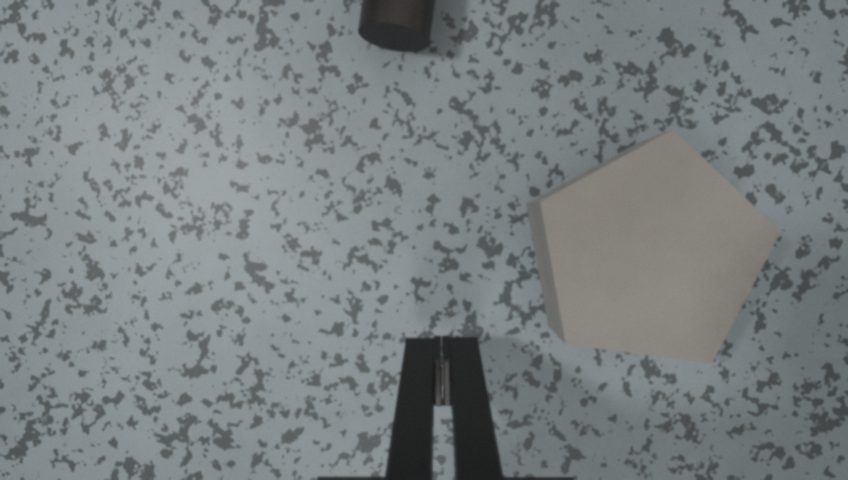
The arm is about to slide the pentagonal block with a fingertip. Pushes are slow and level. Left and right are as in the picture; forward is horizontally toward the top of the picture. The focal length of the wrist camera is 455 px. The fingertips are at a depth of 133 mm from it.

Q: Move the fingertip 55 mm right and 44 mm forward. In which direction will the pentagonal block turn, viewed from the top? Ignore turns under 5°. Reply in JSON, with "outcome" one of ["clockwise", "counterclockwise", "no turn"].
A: {"outcome": "clockwise"}

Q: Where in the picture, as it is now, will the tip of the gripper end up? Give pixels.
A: (637, 202)

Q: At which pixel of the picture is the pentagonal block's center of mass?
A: (637, 252)
